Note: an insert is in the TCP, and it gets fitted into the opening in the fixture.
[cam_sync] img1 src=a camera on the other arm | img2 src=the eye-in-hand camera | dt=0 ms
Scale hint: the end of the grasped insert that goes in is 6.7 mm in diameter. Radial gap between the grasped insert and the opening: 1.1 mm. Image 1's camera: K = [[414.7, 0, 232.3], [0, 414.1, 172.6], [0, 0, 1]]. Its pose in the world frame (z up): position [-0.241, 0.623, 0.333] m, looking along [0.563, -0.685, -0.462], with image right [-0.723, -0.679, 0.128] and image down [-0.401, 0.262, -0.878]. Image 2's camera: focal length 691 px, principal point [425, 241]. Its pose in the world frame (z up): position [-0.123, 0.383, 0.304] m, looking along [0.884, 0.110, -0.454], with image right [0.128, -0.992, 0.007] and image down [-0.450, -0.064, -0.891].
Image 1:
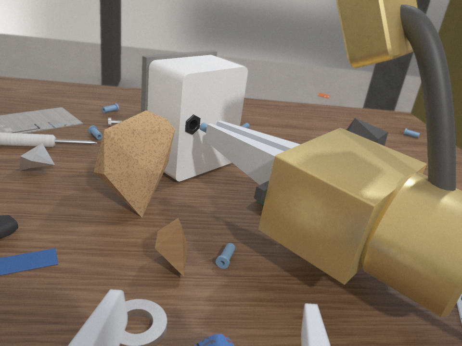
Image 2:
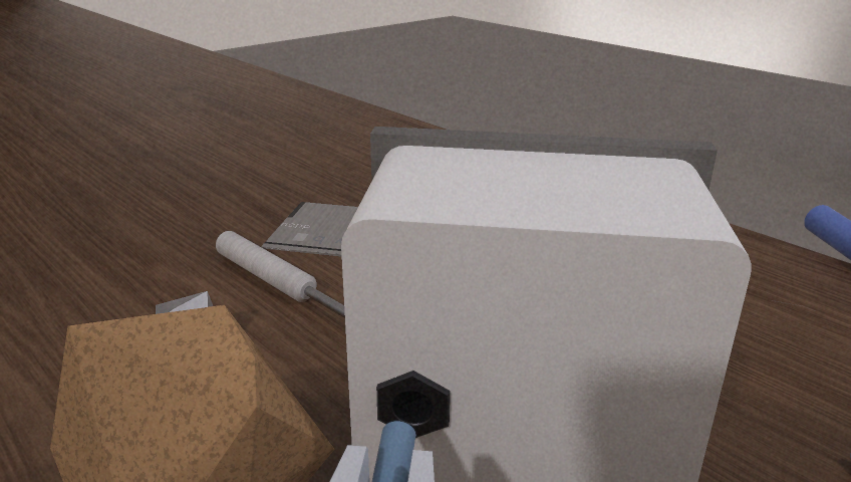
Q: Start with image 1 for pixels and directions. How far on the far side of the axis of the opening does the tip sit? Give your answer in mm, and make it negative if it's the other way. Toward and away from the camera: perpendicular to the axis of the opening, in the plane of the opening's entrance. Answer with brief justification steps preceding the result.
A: Image 1: tip at [202, 126], opening at [193, 125]
Image 2: tip at [398, 434], opening at [412, 408]
Let g be the gap along the axis, d the offset away from image 1's camera, and s the offset downward in image 1
s ≈ -2.2 mm
In image 1 it looks 6.9 mm out along the axis: 0.74 g + 0.67 d = 6.9
In image 2 it looks -1.6 mm across the axis (right is positive): 0.94 d - 0.34 s = -1.6
Solving: g = 11.6 mm, d = -2.5 mm
Final answer: -2.5
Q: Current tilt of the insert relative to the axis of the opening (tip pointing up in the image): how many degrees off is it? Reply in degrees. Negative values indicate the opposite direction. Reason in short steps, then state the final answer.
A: Tip at [202, 126]
10 mm back along its center line: [211, 131]
If it were straight, that would be at [211, 130]
The difference has a component of 0.2 px down in the image
At about 1.27 px/mm, that's 0.2 / 1.27 = 0.2 mm
Its tail end leans asin(0.2 / 10) = 1° that way, so its tip points up in the image
Final answer: 1
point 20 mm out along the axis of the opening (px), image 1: [210, 133]
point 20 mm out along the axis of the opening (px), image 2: [397, 479]
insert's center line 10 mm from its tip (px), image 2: [392, 473]
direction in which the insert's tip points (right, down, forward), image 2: [0.09, -0.48, 0.87]
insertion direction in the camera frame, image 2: [0.13, -0.45, 0.88]
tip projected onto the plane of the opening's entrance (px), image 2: [407, 396]
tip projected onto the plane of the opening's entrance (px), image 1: [192, 121]
